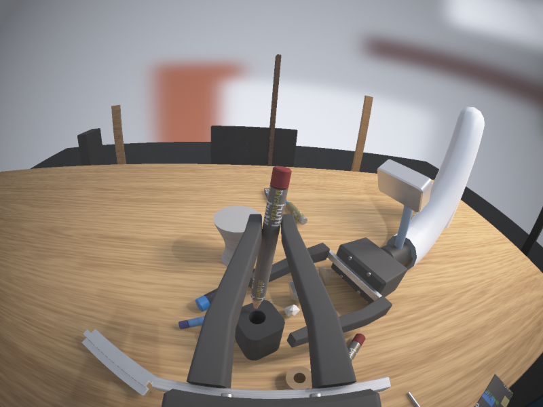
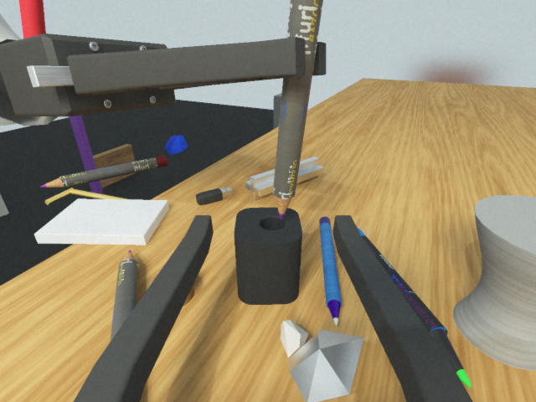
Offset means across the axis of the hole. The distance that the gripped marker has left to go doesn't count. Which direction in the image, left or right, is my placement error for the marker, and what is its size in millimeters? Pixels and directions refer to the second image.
Right, 5 mm
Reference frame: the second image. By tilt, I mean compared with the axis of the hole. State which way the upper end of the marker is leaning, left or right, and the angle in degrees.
Right, 4 degrees
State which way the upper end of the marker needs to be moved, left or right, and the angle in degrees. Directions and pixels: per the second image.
Left, 4 degrees
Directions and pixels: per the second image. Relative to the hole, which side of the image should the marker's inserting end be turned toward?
Right
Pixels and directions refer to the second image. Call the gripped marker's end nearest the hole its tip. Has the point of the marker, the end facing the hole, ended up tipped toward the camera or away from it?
Away from it
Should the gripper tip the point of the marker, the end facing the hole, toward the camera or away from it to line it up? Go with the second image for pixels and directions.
Toward the camera
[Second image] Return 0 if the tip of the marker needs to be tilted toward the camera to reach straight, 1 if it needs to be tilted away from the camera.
0
